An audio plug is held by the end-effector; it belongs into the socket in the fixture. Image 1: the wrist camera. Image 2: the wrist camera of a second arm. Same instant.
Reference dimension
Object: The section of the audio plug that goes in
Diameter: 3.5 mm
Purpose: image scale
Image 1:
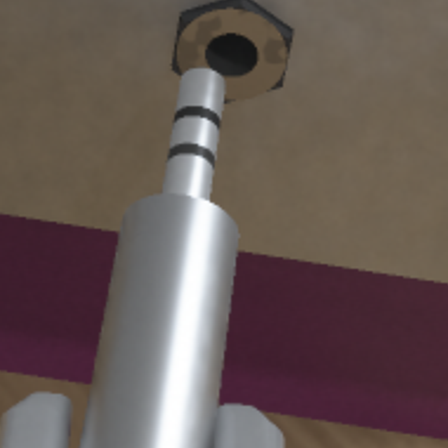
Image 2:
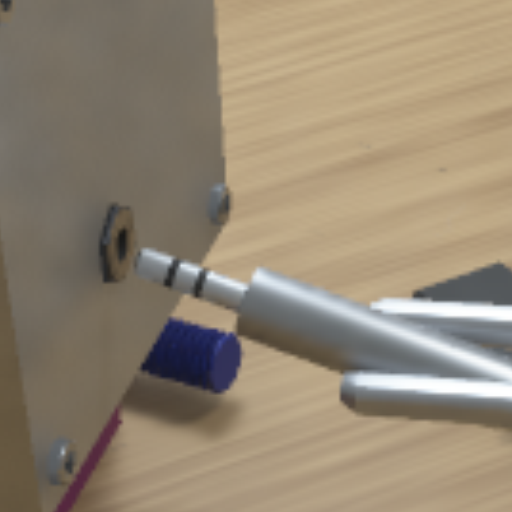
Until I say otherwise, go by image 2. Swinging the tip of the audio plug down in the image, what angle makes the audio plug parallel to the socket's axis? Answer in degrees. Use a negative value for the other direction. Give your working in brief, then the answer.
Tip at [137, 260]
30 mm back along its center line: [377, 348]
If it were straight, that would be at [388, 285]
The difference has a component of 63.9 px down in the image
At about 8.86 px/mm, that's 63.9 / 8.86 = 7.2 mm
Its rear end leans asin(7.2 / 30) = 14° that way, so its tip points up in the image
Answer: 14
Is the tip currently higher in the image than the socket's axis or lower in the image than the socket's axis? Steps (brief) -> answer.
Tip at [137, 260], socket at [122, 244]
Gap along the axis ≈ 2.6 mm
Pushed straight in, it lands at [117, 257]
Its miss has a component of 13.9 px down in the image
Scale that way ≈ 8.54 px/mm
Offset = 13.9 / 8.54 = 1.6 mm
Answer: Lower
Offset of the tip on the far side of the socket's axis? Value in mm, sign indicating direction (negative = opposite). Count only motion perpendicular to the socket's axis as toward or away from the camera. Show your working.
Image 2: tip at [137, 260], socket at [122, 244]
Image 1: tip at [204, 77], socket at [231, 55]
Let g be the gap along the axis, d the offset away from image 2's camera, and s the offset downward in image 2
s ≈ 1.6 mm
In image 2 it looks 2.0 mm out along the axis: 0.94 g + 0.33 d = 2.0
In image 1 it looks -2.0 mm across the axis (right is positive): 0.79 d - 0.61 s = -2.0
Solving: g = 2.6 mm, d = -1.3 mm
Answer: -1.3
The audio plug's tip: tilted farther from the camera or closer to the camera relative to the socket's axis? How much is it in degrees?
7° closer
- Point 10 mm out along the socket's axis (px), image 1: [226, 133]
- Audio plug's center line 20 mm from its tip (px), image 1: [168, 302]
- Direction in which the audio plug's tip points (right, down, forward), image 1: [0.13, -0.68, 0.73]
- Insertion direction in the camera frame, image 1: [0.06, -0.47, 0.88]
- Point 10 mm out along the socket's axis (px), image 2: [202, 252]
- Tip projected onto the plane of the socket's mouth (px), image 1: [205, 58]
